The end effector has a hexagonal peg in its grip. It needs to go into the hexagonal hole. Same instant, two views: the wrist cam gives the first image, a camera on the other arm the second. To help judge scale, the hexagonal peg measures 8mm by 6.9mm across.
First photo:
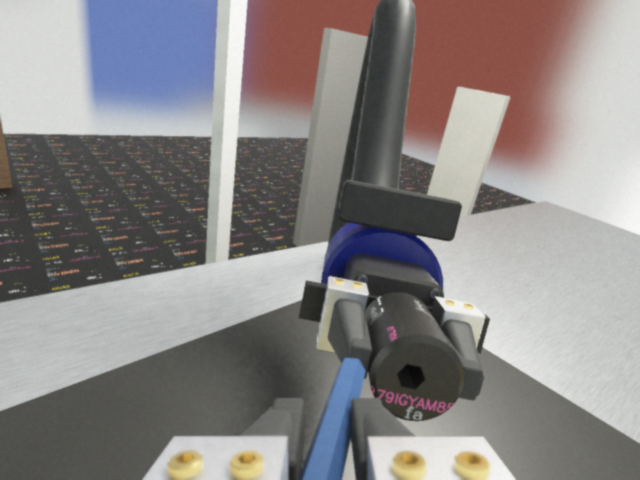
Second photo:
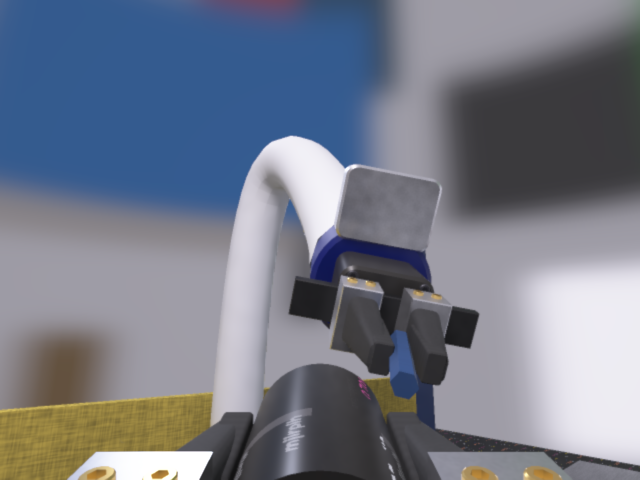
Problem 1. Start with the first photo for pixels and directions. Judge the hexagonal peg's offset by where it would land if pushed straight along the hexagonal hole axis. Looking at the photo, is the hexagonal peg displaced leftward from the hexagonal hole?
Yes
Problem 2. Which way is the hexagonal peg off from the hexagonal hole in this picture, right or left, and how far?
Left, 17.1 mm
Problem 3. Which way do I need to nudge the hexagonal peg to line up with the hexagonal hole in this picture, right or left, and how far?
Right, 17.1 mm
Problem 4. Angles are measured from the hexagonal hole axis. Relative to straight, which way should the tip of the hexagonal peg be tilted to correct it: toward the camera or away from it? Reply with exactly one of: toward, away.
toward
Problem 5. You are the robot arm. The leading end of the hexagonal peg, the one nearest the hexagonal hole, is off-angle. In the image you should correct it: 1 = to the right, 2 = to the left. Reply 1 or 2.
2
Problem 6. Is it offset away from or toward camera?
Toward
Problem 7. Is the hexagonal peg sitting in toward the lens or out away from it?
in
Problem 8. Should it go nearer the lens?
No
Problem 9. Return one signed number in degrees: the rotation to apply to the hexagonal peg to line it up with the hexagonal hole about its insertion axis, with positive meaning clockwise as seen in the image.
11
